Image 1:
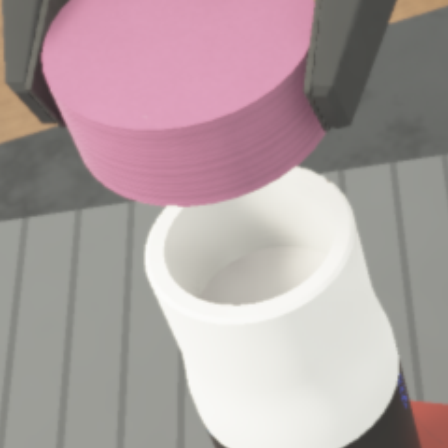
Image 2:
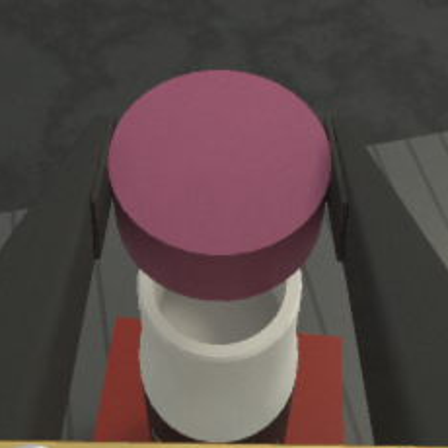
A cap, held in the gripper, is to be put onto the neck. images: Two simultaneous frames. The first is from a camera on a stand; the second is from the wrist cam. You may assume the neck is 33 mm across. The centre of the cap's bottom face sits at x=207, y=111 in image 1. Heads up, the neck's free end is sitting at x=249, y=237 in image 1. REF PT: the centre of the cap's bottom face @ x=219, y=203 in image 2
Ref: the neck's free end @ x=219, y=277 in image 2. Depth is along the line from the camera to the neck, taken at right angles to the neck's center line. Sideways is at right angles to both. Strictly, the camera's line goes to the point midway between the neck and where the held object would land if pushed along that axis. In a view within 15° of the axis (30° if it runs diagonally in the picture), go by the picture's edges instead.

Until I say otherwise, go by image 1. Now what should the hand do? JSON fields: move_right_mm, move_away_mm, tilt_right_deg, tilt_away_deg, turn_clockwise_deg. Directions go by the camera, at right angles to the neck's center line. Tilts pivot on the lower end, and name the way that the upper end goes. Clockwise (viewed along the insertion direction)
{"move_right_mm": -0.3, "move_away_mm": -0.2, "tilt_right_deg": 0, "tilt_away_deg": 0, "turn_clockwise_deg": 0}
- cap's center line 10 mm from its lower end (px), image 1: x=189, y=59
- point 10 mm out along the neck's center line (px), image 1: x=234, y=194
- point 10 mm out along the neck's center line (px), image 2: x=219, y=252
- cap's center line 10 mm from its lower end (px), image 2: x=219, y=170
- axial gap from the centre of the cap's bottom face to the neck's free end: 27.3 mm
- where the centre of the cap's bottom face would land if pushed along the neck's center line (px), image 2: x=218, y=279
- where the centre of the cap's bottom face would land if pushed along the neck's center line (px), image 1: x=251, y=235
